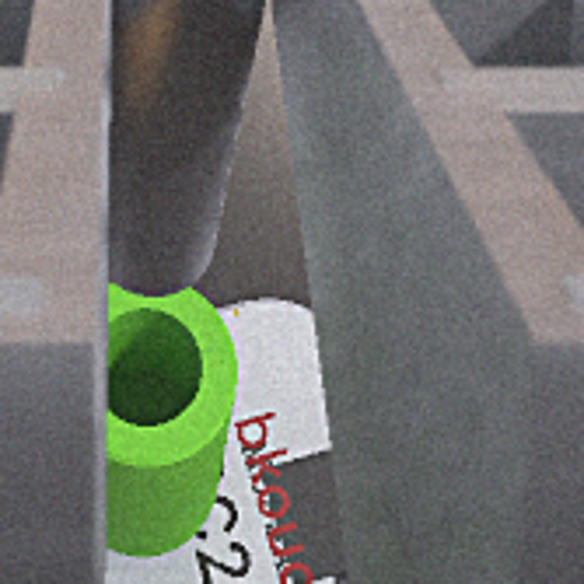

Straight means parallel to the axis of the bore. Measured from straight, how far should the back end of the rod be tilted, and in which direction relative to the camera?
3.2°, toward the camera
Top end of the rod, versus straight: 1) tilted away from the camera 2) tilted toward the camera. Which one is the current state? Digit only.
1
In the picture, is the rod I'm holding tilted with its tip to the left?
Yes
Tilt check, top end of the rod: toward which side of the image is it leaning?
Right
